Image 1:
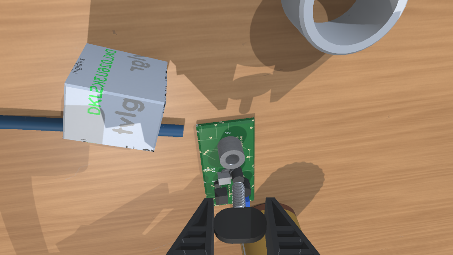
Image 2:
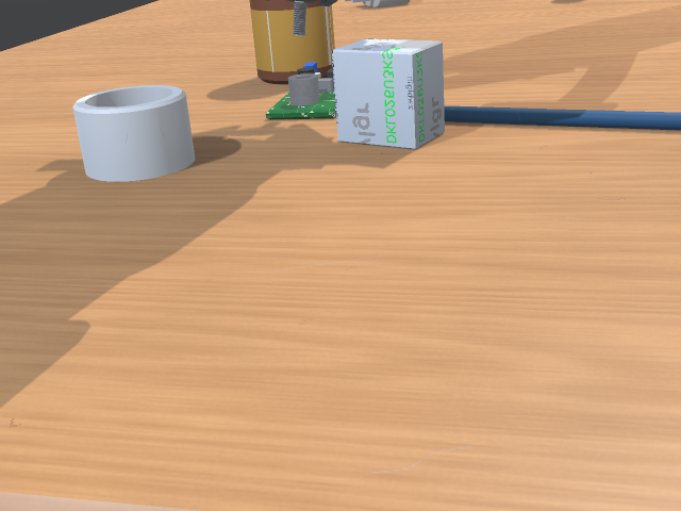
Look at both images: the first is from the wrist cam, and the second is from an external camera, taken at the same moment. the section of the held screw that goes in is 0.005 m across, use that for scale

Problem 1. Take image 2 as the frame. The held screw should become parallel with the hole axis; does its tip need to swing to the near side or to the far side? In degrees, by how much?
Near side, 3°
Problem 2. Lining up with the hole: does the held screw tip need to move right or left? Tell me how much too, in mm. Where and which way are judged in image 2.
0.0 mm
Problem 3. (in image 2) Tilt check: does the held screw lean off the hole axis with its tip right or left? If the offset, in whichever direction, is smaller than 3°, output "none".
Left
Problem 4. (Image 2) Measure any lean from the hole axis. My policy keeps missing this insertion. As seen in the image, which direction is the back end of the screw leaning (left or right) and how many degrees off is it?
Right, 7 degrees
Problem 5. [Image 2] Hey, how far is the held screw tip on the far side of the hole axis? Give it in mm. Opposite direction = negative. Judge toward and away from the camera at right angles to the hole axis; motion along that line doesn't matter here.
-0.2
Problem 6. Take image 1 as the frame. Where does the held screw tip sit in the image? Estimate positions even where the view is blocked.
(238, 185)
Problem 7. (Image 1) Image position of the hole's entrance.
(232, 159)
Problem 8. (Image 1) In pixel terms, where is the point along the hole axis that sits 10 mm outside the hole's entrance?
(236, 176)
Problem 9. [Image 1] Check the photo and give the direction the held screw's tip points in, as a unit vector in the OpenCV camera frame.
[0.00, -0.60, 0.80]
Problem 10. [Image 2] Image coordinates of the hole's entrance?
(302, 76)
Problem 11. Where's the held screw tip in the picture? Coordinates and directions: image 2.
(299, 34)
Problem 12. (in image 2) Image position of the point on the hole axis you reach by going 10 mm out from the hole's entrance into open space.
(300, 49)
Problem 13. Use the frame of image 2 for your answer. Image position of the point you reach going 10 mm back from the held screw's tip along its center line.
(300, 7)
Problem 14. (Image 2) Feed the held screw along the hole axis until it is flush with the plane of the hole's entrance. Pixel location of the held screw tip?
(302, 76)
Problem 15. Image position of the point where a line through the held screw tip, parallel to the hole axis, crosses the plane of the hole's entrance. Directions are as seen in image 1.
(232, 159)
